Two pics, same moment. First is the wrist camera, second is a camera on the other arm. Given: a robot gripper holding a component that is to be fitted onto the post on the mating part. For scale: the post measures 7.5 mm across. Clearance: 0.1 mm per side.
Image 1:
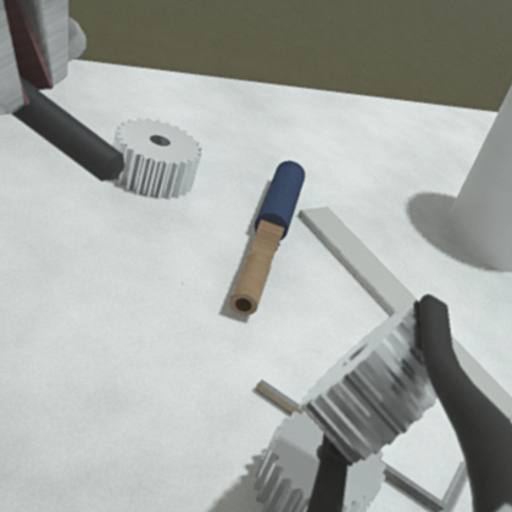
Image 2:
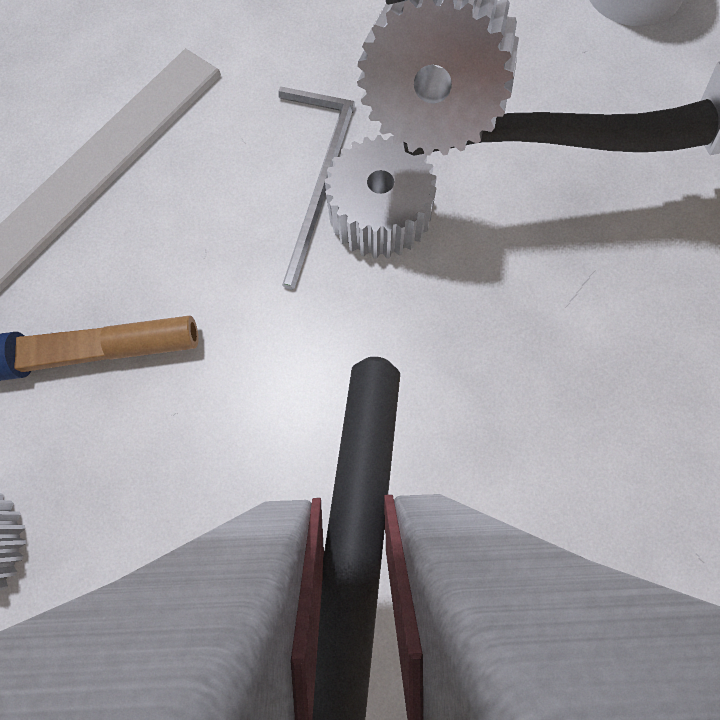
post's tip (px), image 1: (118, 172)
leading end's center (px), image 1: (354, 355)
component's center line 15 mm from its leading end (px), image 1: (400, 406)
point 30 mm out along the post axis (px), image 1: (232, 257)
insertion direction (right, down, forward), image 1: [-0.79, -0.61, -0.10]
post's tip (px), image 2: (376, 363)
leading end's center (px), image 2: (432, 84)
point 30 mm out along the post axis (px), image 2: (395, 215)
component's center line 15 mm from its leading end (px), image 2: (443, 52)
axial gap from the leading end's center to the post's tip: 63.8 mm
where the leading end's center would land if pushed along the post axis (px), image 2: (405, 358)
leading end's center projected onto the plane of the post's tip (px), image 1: (109, 170)

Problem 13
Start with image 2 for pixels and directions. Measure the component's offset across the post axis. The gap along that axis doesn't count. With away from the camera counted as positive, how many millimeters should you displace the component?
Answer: 2.4 mm

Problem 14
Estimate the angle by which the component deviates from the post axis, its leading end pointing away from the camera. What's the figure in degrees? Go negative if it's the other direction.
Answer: -9.1

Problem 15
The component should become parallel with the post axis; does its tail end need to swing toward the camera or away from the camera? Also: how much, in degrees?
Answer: toward, 9.1°

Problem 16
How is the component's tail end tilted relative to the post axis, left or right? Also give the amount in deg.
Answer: right, 6.7°

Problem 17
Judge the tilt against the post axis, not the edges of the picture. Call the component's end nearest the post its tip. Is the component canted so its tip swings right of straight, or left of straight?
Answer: Left

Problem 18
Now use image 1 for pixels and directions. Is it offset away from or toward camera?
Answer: Toward
